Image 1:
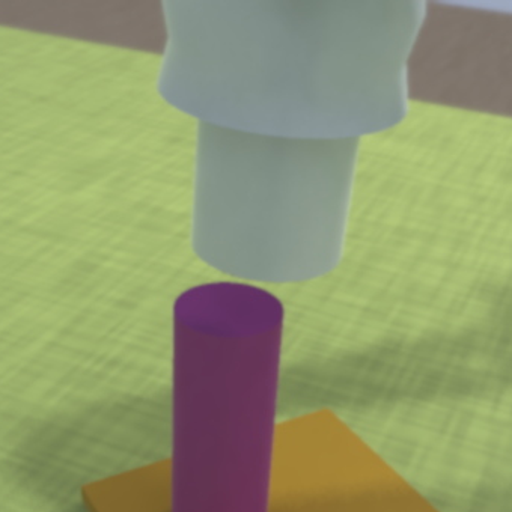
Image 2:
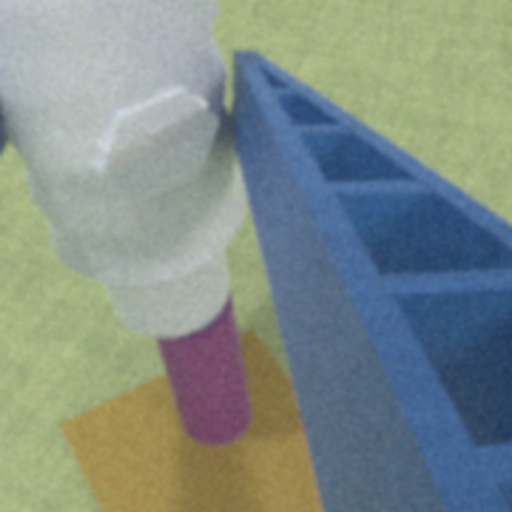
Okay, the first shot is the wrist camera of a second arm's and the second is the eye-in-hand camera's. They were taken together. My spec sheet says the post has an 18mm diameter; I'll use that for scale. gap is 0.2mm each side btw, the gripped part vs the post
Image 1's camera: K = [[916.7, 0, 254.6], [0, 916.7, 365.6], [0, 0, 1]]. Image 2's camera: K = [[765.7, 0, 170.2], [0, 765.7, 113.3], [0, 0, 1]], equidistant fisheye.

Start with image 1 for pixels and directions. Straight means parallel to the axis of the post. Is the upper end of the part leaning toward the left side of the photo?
No
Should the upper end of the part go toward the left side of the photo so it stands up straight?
Yes
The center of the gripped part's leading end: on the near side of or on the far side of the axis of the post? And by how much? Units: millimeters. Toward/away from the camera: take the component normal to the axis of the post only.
2 mm to the near side
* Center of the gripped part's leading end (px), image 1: (266, 246)
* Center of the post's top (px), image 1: (228, 308)
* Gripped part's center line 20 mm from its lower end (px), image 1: (279, 119)
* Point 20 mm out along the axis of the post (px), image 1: (234, 192)
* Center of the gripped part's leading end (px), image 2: (170, 288)
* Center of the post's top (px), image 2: (189, 304)
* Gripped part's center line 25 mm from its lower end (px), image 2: (144, 200)
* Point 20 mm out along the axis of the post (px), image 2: (174, 240)
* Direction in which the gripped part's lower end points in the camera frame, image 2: [0.18, 0.76, 0.62]
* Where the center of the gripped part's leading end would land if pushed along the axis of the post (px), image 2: (179, 325)
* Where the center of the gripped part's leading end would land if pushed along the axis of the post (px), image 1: (261, 315)
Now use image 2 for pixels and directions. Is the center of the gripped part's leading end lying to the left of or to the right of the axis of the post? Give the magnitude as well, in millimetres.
3 mm left
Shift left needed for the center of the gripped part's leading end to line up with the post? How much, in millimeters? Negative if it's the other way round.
-3
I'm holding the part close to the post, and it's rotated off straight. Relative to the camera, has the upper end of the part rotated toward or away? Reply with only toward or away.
toward
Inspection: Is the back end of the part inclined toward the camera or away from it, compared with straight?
The back end is inclined 1.6° toward the camera.
